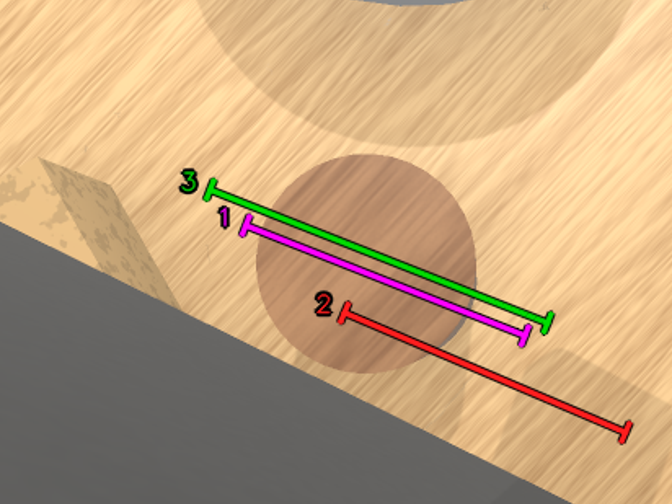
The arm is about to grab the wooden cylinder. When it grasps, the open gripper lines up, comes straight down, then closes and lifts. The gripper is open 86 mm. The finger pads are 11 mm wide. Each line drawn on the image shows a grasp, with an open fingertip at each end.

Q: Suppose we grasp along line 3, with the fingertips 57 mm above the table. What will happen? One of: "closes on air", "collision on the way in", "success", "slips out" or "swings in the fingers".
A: success
